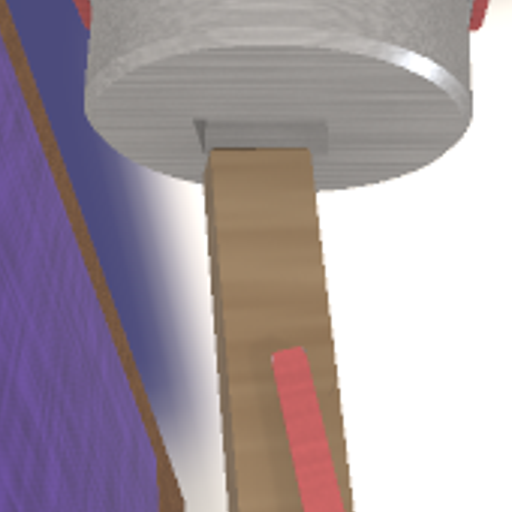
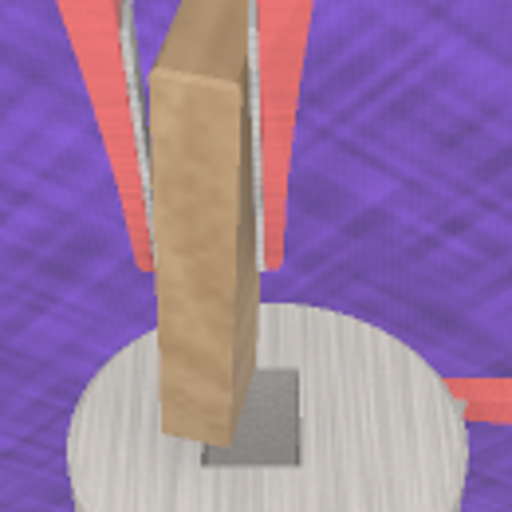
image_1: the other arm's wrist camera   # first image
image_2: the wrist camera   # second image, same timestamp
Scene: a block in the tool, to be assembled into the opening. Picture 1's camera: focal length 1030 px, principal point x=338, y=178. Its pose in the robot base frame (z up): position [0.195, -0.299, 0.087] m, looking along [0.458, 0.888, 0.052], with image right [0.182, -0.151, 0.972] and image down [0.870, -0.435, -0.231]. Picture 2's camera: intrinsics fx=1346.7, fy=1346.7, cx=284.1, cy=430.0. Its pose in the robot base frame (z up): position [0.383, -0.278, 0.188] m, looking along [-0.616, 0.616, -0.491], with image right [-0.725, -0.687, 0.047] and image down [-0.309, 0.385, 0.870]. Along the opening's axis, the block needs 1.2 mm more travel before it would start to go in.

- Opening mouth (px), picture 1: x=263, y=137
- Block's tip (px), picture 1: x=255, y=159
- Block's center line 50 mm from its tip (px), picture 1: x=286, y=471
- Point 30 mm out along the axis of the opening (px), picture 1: x=257, y=323
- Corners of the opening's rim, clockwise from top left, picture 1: x=192, y=118, x=327, y=118, x=328, y=154, x=204, y=154
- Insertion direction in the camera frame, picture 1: [0.00, -0.93, 0.36]
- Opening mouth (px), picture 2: x=251, y=415
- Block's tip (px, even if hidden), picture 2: x=209, y=401
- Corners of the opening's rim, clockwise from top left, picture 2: x=204, y=368, x=298, y=367, x=302, y=465, x=201, y=466
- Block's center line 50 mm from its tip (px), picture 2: x=212, y=152
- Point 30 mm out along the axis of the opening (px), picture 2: x=250, y=261
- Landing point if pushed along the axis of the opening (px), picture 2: x=209, y=407
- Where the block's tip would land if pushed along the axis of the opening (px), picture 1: x=255, y=152
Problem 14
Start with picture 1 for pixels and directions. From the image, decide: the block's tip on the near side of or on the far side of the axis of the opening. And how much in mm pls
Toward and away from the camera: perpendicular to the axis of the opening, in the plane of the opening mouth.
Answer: Far side, 6.5 mm
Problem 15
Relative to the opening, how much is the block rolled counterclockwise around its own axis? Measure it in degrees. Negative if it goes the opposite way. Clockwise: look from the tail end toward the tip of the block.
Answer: -13.5
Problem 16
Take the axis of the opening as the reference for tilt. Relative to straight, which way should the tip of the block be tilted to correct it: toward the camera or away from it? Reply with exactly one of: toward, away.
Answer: toward
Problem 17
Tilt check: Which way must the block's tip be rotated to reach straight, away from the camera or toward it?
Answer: The tip must be rotated 2.7° toward the camera.
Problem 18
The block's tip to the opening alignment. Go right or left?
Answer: Right
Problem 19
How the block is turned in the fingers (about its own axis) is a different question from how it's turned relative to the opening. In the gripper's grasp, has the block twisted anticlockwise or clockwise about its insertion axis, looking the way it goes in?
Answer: Clockwise
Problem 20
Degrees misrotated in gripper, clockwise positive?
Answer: +13.4°
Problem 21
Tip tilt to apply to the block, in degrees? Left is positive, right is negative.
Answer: -6.7°
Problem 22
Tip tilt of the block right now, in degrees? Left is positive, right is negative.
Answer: +6.7°
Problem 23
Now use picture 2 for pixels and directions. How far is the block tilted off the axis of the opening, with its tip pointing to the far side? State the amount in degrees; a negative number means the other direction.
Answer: 7.0
